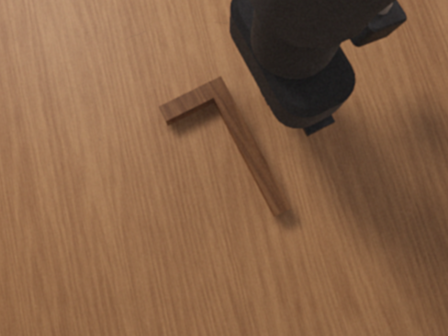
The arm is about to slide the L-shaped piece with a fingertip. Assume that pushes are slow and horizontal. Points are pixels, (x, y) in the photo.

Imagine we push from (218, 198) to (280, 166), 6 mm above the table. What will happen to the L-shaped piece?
It slides, and turns counterclockwise by about 25° (seen from above).

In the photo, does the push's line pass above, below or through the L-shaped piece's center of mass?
Below it

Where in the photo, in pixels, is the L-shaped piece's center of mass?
(230, 134)
